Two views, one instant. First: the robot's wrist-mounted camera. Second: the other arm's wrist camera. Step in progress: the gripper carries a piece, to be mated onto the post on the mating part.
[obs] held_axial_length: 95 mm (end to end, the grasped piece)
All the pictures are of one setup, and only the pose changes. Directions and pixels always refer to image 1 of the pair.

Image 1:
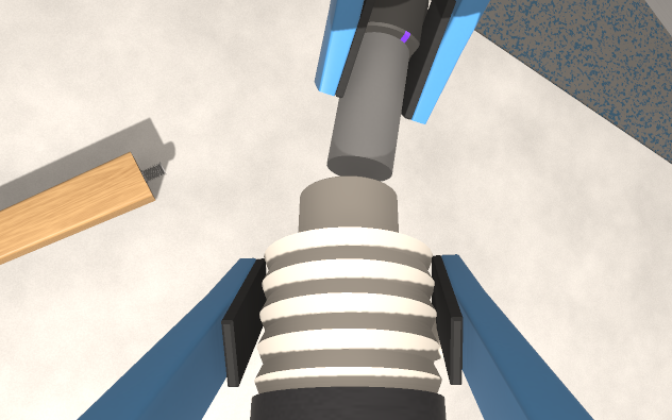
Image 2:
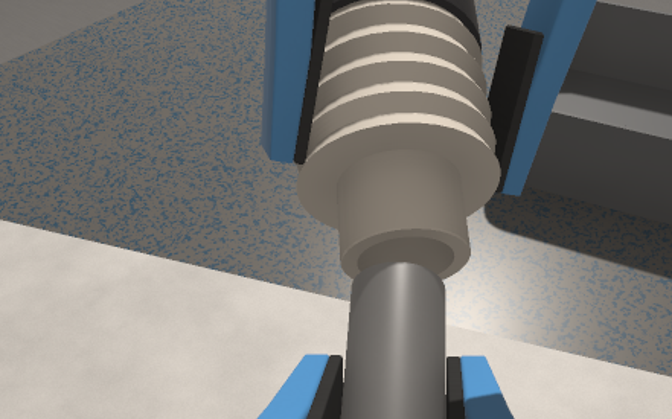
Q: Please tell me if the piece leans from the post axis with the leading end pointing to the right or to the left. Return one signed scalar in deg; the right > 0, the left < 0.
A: -9

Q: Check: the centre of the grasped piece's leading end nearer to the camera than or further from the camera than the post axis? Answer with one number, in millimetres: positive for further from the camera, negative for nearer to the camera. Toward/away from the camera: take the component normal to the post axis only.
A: +1

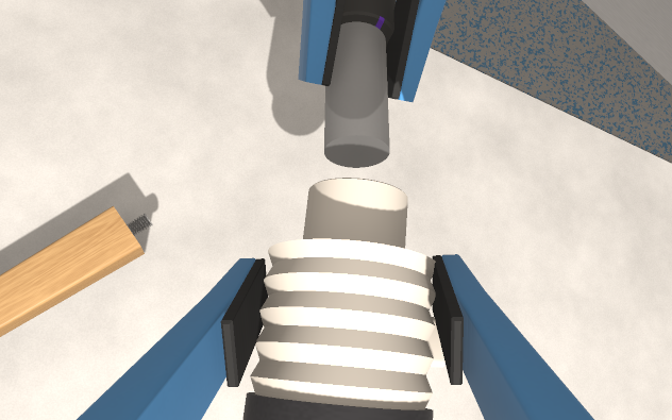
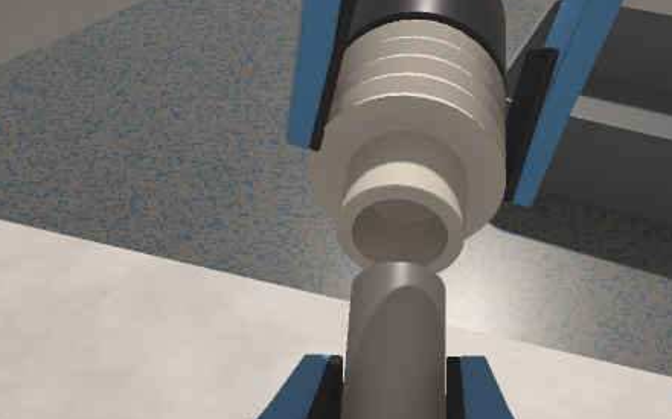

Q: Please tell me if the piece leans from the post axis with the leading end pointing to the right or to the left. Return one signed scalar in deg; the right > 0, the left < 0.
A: +5

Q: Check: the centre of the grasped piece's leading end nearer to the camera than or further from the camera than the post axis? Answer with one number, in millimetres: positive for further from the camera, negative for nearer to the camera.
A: 0
